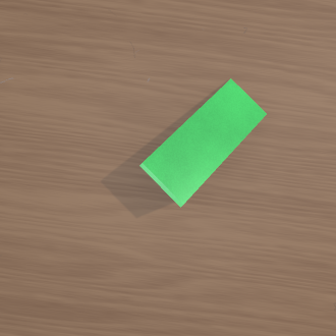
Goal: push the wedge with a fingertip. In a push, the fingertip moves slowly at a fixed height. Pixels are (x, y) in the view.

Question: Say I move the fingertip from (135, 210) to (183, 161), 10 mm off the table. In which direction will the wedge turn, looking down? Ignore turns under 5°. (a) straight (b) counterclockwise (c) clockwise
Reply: a
